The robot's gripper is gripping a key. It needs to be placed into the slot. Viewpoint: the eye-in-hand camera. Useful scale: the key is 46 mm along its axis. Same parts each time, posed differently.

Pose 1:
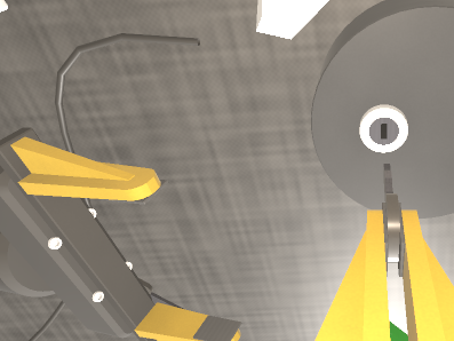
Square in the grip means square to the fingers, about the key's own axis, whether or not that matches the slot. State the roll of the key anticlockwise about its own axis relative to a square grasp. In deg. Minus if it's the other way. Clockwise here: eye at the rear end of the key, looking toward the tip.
0
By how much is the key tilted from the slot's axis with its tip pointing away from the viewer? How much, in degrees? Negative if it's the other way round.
0
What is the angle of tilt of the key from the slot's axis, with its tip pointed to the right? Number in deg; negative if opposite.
0
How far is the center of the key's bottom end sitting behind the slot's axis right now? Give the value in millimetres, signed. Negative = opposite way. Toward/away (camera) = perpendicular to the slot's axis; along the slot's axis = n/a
0
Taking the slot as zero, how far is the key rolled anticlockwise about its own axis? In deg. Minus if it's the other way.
0
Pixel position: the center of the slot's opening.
(384, 131)
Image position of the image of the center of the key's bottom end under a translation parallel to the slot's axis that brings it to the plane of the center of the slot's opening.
(384, 131)

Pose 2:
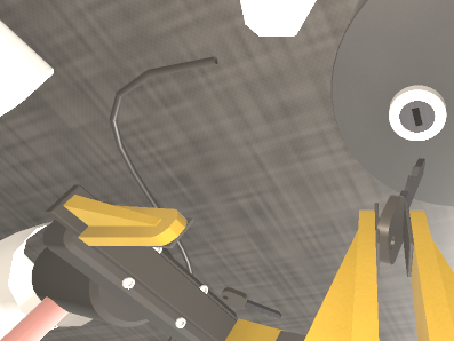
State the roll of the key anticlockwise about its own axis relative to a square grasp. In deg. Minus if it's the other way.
6
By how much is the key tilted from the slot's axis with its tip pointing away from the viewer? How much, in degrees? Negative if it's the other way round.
0
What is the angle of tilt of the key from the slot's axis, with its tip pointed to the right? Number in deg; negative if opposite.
13
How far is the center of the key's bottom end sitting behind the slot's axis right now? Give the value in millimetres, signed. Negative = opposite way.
12
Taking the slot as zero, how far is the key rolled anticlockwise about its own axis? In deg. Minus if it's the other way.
-11
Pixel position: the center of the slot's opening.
(417, 117)
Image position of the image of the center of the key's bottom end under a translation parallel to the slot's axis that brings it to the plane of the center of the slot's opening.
(422, 145)

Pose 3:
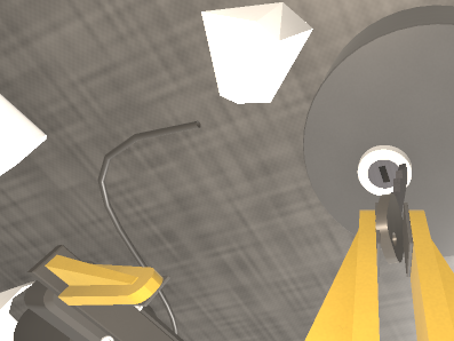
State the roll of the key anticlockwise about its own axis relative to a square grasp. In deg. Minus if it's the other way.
17
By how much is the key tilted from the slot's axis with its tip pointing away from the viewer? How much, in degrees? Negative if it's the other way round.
-1
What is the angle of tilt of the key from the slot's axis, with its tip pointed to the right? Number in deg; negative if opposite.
4
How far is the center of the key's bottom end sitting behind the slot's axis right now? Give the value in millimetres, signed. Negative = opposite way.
-6
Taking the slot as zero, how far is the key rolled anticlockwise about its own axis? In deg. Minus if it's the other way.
-1
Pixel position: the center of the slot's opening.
(384, 174)
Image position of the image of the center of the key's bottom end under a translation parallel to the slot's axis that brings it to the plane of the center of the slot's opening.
(403, 162)

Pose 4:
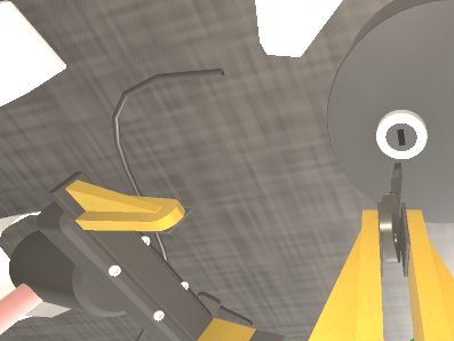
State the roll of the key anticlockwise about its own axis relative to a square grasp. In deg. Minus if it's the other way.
11
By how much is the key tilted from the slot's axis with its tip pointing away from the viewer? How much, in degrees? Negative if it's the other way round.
0
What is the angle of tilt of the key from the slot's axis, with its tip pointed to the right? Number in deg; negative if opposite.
0
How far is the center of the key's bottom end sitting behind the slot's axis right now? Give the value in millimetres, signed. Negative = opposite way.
0
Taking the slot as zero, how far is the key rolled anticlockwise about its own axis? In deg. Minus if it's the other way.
0
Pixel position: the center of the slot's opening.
(401, 137)
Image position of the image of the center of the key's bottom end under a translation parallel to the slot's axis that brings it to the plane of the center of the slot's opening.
(401, 137)

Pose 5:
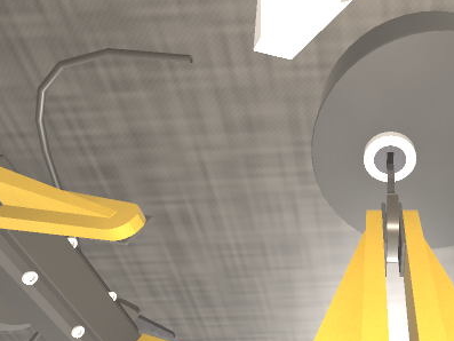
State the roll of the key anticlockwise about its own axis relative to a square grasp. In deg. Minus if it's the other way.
0
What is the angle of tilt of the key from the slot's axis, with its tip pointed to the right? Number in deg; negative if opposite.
2
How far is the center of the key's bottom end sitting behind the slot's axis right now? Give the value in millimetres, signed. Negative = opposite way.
-4
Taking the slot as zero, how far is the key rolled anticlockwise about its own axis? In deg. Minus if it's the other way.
1
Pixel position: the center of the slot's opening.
(390, 160)
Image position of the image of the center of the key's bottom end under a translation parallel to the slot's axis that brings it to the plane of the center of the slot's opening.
(389, 152)

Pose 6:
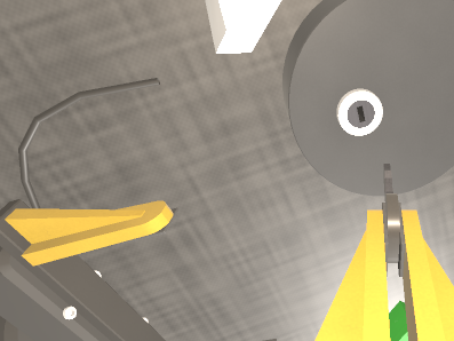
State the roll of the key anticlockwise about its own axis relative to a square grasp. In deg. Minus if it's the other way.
0
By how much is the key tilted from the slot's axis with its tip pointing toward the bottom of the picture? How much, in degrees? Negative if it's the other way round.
-5
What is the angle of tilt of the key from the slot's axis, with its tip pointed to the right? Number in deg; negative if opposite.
14
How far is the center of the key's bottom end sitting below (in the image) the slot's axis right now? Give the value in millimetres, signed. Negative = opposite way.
6
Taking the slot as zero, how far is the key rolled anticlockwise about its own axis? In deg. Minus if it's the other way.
-10
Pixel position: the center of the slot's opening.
(361, 114)
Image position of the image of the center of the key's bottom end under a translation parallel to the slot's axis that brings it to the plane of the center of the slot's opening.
(358, 126)

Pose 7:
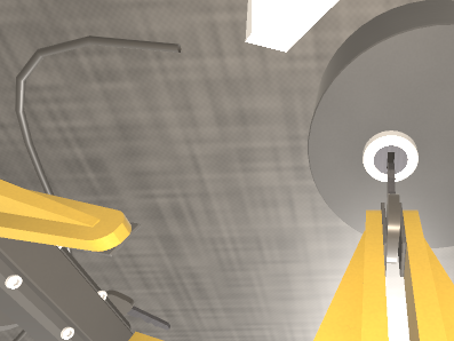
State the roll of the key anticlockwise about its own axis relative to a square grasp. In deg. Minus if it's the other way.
-2
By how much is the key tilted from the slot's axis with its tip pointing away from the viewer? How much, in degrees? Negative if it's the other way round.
3
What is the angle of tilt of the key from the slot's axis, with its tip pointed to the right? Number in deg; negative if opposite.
2
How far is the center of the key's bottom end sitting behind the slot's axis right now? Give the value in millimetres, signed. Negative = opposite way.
0
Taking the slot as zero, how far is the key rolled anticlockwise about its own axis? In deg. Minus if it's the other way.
0
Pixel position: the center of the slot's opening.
(390, 160)
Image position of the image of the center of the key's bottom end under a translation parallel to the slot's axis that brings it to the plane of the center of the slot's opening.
(390, 160)

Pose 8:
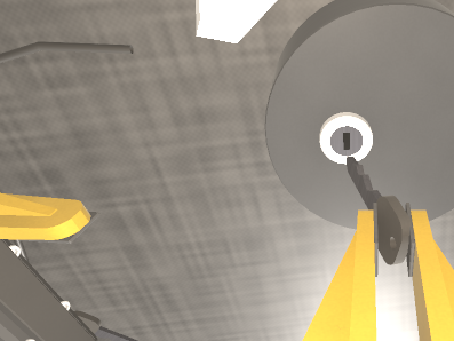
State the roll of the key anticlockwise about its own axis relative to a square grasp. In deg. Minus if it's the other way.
-12
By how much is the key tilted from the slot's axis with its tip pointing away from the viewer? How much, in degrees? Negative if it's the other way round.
-11
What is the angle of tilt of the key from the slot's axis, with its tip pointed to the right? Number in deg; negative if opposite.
-15
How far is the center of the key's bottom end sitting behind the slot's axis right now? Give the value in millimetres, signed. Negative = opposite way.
-1
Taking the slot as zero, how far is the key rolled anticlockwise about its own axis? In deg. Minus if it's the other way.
-10
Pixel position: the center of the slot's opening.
(346, 141)
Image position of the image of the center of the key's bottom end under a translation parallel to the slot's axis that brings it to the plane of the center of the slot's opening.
(346, 138)
